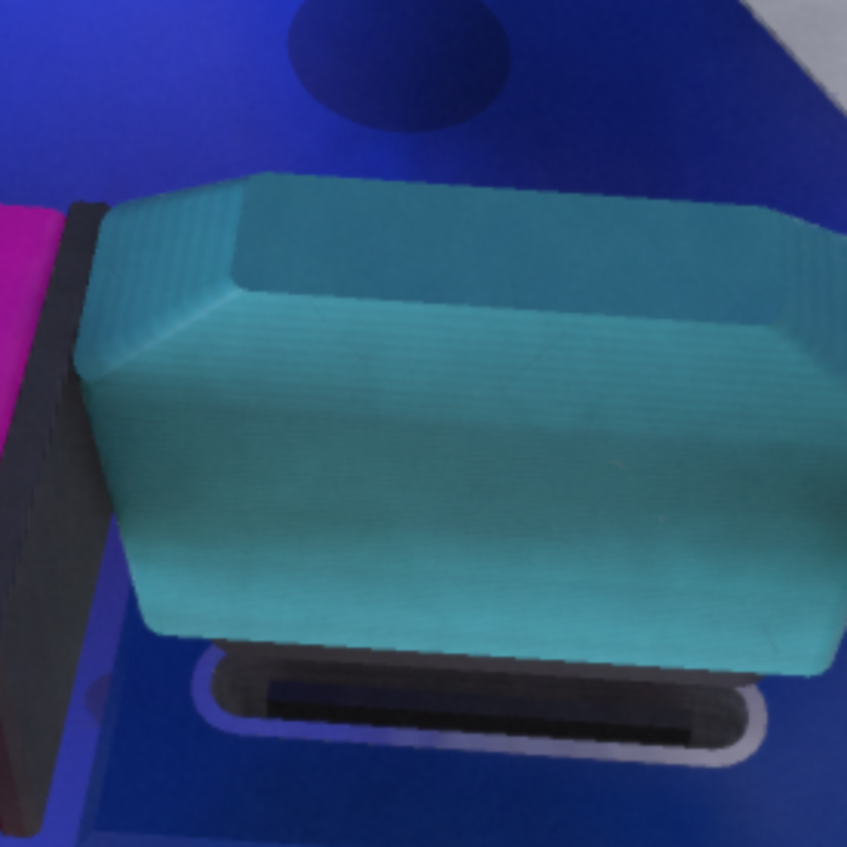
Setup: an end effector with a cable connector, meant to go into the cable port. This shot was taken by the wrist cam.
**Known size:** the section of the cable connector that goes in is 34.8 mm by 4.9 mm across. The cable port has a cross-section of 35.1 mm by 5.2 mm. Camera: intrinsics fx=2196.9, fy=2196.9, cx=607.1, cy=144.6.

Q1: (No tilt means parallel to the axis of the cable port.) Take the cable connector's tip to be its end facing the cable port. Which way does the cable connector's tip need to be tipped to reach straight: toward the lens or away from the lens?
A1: Toward the lens, by 9°.

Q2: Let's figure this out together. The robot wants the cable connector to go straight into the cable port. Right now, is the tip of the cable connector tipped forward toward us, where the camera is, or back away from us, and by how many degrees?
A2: Back away from us, 9 degrees.

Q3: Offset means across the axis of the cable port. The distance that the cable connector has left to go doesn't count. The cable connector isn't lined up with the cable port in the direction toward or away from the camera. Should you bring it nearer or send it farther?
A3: Farther

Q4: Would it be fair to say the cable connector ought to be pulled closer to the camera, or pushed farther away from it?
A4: pushed

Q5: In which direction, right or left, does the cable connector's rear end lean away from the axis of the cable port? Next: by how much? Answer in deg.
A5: left, 1°

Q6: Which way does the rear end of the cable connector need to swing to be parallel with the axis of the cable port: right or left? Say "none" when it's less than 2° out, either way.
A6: none
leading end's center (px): (491, 634)
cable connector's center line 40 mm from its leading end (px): (508, 294)
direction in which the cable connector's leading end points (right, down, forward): [-0.06, 0.58, 0.81]
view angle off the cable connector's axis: 23°

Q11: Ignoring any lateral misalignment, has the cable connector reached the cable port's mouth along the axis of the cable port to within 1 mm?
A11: no
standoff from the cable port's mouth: 10.5 mm
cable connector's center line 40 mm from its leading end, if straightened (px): (528, 189)
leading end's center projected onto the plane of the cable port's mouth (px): (483, 721)
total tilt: 9°
